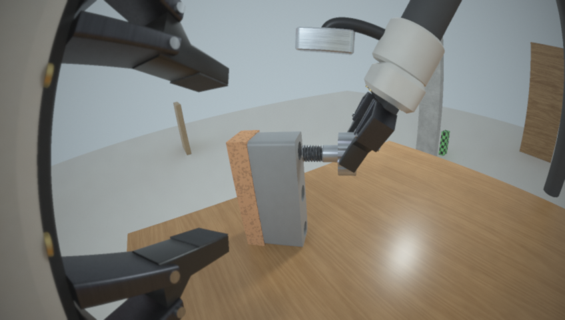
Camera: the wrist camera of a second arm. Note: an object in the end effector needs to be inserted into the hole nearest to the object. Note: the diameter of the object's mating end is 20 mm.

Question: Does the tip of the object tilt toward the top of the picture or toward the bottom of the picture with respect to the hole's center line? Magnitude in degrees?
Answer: 0°

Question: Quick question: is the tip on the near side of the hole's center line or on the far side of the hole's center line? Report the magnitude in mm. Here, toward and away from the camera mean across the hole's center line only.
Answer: Can't tell exactly from this view: somewhere between 13.0 mm to the near side and 11.0 mm to the far side. I'd look again from closer, or from another side.
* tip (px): (303, 153)
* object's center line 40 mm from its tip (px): (338, 153)
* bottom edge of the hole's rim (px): (299, 160)
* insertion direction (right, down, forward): [-0.96, -0.01, 0.26]
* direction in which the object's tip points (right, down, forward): [-0.96, -0.02, 0.28]
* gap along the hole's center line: 3.2 mm
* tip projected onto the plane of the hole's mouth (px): (300, 153)
